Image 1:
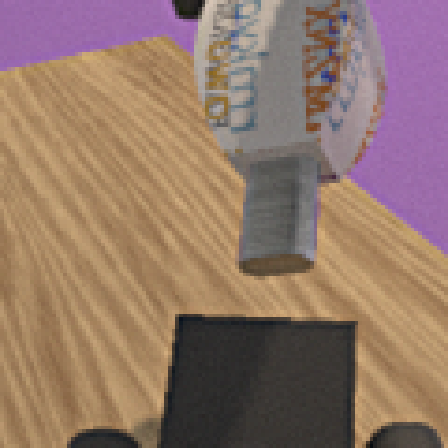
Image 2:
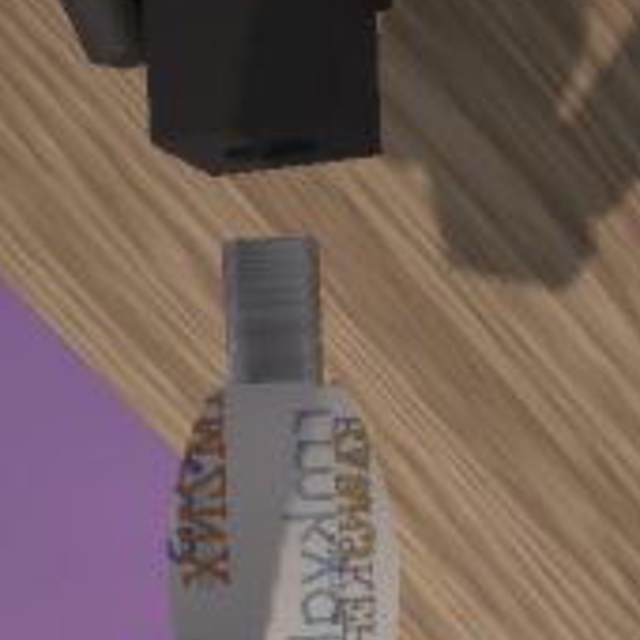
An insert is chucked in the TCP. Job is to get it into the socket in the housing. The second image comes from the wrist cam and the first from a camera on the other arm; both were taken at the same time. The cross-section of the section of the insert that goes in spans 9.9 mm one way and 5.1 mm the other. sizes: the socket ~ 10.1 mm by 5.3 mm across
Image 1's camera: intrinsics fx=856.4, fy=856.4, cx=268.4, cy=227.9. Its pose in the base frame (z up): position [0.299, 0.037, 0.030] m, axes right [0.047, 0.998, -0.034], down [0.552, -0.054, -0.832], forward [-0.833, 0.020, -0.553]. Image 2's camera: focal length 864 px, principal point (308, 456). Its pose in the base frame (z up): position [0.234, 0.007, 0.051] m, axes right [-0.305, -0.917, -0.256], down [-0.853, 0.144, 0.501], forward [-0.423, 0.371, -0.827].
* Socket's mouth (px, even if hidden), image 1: (270, 344)
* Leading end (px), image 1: (275, 265)
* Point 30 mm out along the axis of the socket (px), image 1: (288, 138)
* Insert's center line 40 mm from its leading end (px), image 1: (295, 24)
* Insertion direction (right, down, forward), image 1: [-0.08, 0.85, -0.51]
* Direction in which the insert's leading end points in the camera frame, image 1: [-0.08, 0.85, -0.52]
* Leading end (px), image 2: (269, 241)
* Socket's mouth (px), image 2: (271, 150)
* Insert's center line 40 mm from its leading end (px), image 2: (288, 626)
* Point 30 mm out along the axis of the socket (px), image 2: (283, 441)
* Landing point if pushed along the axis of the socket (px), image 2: (265, 145)
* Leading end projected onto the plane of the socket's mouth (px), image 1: (269, 338)
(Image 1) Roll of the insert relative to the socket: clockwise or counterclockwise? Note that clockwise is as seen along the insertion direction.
Clockwise
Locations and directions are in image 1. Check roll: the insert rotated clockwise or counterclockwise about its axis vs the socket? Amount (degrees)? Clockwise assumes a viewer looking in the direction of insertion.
Clockwise, 19°
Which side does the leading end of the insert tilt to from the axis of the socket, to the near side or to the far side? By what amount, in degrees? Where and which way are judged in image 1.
Near side, 1°
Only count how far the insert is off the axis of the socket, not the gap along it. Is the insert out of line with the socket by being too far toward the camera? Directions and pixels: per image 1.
Yes
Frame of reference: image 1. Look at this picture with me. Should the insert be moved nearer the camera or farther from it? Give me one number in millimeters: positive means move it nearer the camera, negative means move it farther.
-1.7 mm
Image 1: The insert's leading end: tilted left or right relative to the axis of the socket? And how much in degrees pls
0°
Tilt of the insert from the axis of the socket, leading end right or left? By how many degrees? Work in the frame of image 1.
0°
